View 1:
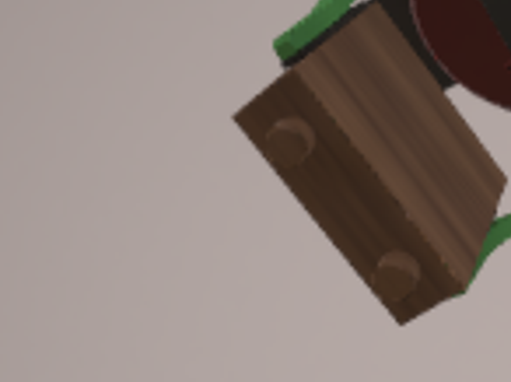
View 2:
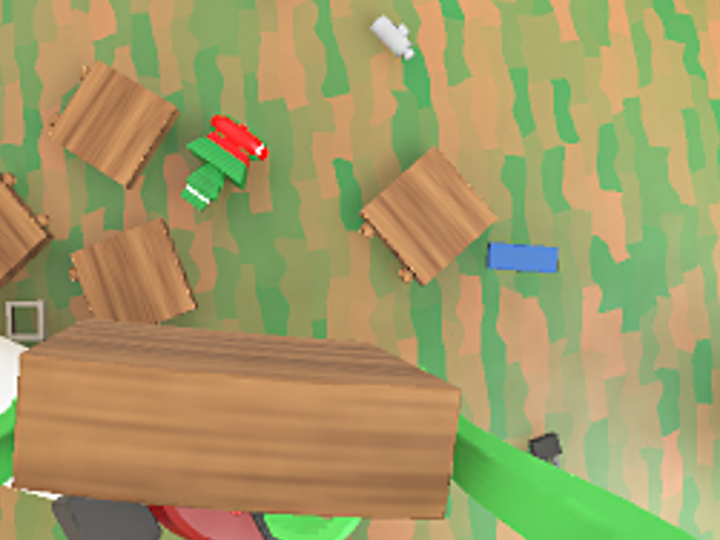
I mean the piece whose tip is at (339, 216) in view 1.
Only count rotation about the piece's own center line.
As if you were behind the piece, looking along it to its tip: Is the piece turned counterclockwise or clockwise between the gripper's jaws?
Clockwise

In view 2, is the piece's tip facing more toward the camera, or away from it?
Away

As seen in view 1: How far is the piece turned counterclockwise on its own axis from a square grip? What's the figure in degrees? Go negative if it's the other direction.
6
